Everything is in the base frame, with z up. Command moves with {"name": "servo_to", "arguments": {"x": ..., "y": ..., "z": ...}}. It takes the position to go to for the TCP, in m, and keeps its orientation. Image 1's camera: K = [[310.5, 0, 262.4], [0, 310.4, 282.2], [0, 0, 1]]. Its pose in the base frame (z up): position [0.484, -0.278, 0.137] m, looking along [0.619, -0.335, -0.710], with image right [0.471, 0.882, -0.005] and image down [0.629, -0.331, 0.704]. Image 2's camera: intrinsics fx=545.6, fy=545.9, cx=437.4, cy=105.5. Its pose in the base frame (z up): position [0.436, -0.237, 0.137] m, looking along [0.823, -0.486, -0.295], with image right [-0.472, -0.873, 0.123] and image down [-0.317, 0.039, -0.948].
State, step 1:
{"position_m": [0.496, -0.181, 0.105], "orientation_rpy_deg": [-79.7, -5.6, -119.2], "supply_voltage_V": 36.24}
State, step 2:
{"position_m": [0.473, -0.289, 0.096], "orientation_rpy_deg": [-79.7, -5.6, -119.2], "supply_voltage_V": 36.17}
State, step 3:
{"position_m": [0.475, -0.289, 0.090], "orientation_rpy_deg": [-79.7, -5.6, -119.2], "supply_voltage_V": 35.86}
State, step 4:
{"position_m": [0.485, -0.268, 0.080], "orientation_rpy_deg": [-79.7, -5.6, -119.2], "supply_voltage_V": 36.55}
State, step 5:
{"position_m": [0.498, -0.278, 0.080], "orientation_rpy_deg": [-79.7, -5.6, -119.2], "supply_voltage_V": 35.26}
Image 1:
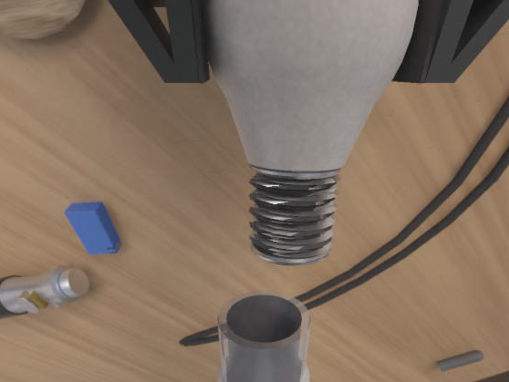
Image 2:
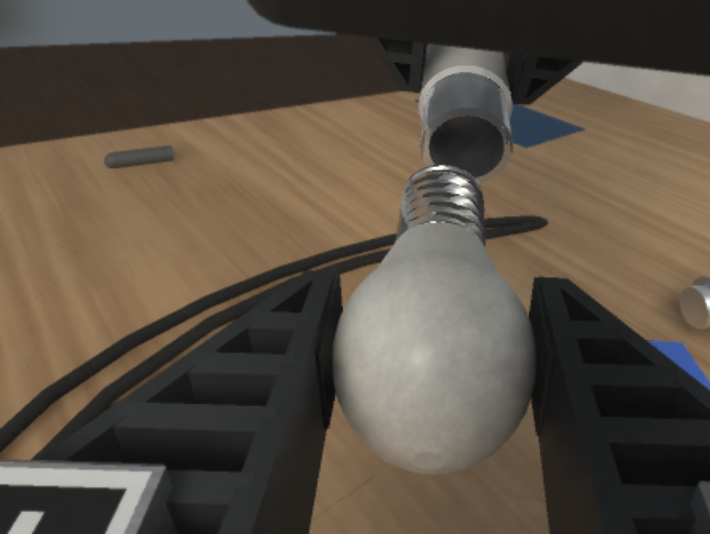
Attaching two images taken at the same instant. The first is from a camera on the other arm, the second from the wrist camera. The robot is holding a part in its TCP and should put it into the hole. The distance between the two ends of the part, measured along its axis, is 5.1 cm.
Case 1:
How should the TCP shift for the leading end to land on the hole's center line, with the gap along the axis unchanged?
{"name": "servo_to", "arguments": {"x": 0.495, "y": -0.282, "z": 0.081}}
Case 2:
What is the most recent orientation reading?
[-79.7, -5.6, -119.2]
